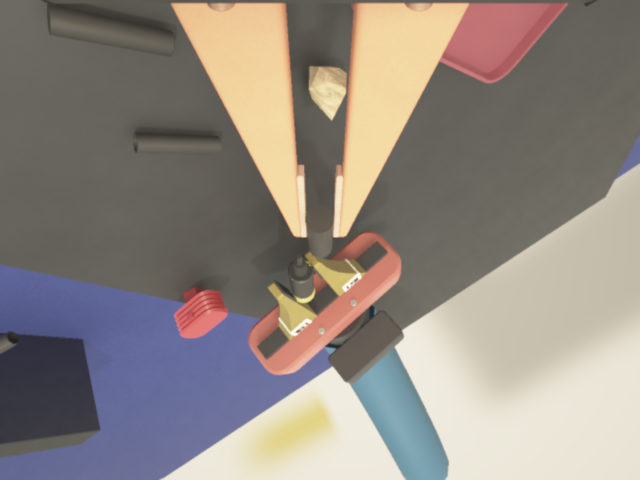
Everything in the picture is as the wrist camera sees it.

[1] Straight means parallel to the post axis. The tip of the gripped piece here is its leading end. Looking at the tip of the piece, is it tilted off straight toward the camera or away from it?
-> Away
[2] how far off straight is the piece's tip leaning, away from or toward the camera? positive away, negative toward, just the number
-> +11°
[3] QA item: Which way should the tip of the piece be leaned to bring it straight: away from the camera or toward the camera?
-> The tip should be leaned 11° toward the camera.
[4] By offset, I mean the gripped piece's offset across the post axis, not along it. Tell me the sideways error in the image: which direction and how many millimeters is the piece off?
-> Right, 11.0 mm
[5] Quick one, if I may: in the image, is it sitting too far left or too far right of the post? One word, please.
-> right
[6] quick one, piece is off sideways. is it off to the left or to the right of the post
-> to the right
